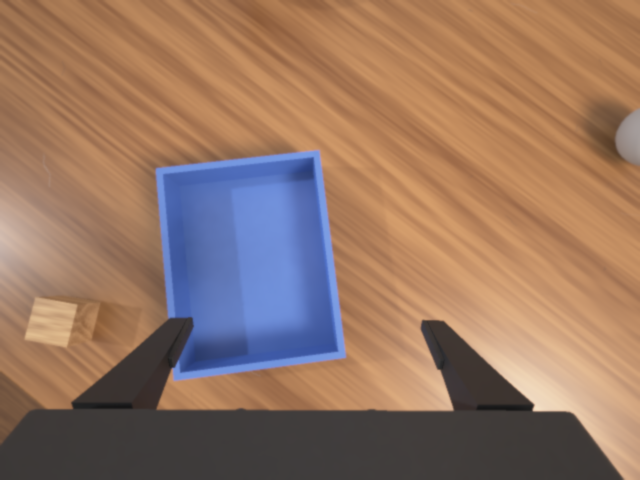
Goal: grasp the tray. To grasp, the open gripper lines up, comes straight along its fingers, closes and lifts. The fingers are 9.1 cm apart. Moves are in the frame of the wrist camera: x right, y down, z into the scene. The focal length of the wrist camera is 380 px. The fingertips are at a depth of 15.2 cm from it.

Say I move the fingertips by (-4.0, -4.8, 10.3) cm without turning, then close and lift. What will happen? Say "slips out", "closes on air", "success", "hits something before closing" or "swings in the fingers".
hits something before closing

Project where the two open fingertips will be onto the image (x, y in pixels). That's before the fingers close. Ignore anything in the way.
(184, 217) and (320, 219)

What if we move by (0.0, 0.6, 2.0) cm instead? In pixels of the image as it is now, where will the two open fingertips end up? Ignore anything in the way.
(208, 325) and (409, 327)

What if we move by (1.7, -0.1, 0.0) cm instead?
(236, 320) and (462, 322)

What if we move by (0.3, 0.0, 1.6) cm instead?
(212, 313) and (418, 316)
